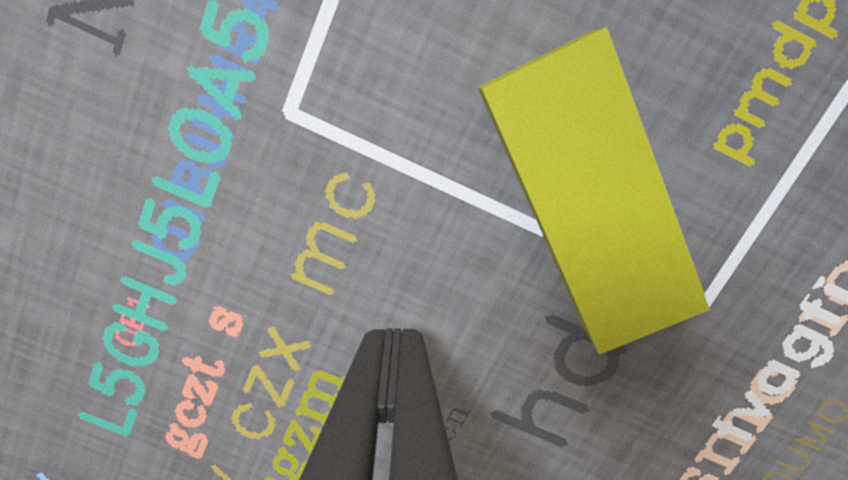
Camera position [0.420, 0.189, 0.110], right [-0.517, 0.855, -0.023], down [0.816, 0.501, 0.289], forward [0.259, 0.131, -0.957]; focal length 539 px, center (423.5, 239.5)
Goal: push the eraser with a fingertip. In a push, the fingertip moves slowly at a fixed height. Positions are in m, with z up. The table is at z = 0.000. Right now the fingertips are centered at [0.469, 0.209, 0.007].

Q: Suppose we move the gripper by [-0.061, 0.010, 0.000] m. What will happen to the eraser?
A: It slides, and turns clockwise by about 40° (seen from above).
